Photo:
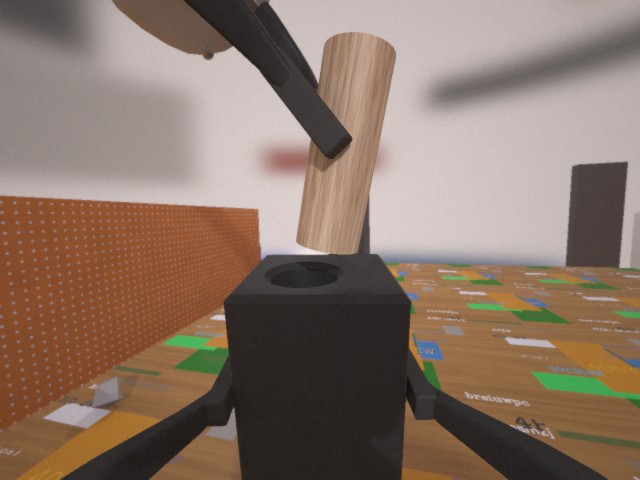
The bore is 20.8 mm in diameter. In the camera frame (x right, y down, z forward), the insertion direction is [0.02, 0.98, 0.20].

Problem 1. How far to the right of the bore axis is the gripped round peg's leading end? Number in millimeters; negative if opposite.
7.3
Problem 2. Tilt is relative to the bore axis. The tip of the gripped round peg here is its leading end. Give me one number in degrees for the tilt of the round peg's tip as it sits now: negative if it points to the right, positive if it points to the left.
+10°
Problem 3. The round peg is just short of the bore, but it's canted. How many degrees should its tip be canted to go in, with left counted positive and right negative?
-10°
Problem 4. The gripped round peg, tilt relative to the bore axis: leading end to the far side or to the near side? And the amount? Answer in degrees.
1° to the far side
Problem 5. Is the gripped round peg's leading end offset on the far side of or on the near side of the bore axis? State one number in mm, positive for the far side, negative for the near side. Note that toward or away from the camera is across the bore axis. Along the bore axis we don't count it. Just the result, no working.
0.3
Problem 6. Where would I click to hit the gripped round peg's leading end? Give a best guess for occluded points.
(326, 245)
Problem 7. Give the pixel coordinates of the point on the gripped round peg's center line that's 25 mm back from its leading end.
(341, 161)
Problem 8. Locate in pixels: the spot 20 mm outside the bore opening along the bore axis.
(301, 208)
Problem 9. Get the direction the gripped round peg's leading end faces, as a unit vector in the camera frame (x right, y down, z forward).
[-0.16, 0.97, 0.20]
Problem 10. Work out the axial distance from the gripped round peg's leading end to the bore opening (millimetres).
8.6
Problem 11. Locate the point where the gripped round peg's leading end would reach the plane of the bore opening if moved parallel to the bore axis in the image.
(327, 271)
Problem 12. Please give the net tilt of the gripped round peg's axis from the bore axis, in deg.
10
